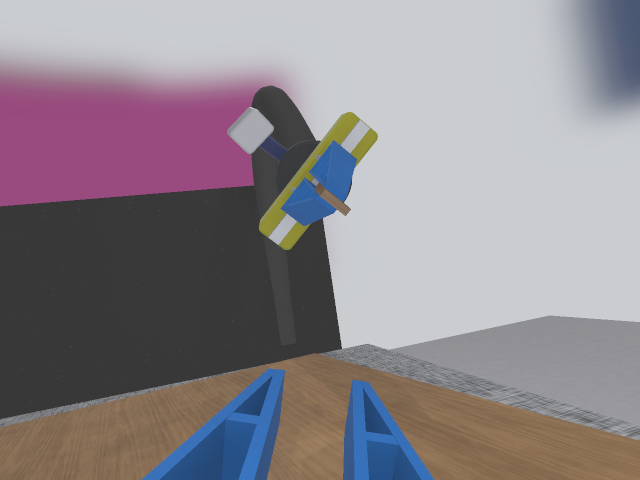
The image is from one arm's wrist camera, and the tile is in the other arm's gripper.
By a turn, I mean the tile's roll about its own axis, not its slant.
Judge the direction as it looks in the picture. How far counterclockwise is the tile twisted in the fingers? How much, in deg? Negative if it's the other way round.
0
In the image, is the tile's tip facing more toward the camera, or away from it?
Toward
